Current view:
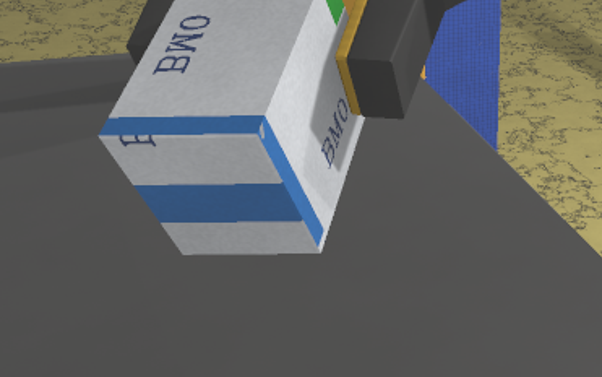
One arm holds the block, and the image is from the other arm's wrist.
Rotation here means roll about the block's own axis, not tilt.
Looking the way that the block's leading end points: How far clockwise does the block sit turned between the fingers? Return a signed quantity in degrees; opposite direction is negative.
6
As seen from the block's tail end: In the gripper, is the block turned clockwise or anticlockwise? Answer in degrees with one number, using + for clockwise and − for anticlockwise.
6
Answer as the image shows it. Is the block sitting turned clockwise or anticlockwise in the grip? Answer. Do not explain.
Anticlockwise
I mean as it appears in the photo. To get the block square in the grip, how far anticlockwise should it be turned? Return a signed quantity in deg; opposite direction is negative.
-6
